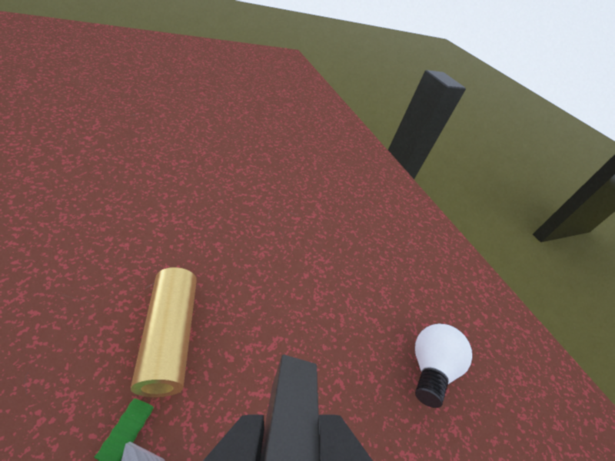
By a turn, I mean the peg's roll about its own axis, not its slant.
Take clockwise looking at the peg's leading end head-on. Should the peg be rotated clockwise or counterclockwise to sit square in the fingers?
clockwise

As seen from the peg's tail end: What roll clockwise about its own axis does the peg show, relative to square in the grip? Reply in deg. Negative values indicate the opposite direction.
+17

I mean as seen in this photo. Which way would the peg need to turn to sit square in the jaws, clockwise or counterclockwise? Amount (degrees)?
17° counterclockwise
